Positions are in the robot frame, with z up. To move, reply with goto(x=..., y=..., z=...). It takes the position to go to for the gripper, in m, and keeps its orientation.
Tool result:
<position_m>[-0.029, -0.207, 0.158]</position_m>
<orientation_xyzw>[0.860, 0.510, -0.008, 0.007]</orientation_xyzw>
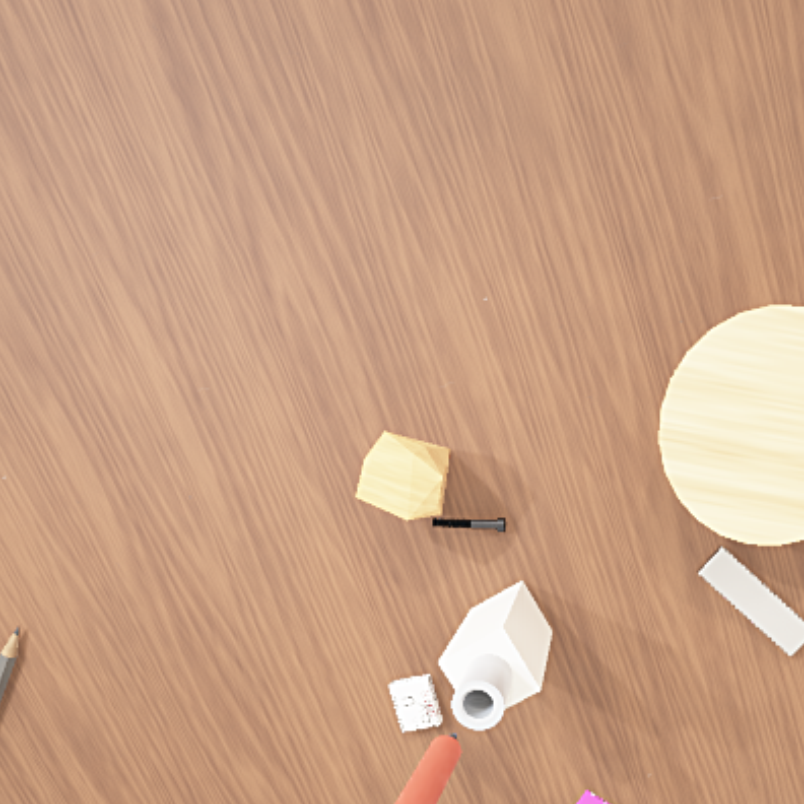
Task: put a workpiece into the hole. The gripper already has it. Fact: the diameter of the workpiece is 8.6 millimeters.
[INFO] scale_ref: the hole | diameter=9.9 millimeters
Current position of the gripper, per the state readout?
[-0.029, -0.207, 0.158]
